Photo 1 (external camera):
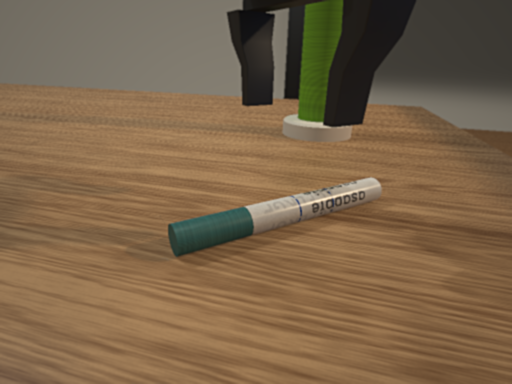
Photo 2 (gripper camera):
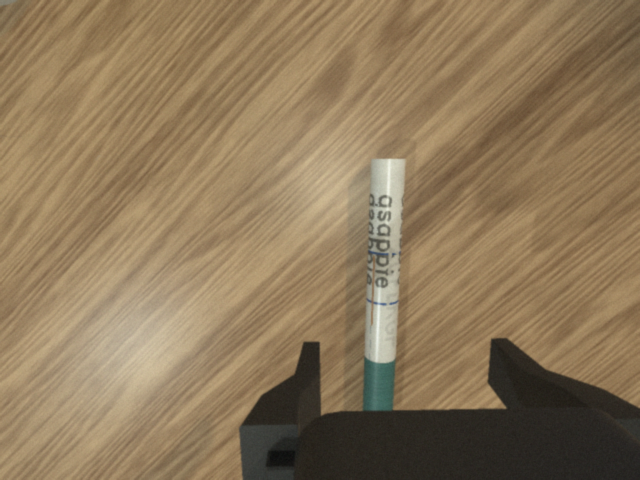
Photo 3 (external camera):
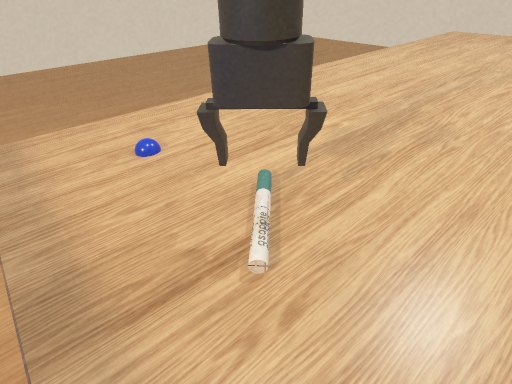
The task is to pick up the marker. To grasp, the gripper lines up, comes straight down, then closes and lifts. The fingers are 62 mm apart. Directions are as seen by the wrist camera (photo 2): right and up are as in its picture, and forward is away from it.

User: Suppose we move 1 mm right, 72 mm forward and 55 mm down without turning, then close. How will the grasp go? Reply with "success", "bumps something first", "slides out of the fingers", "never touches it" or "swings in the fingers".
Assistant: success
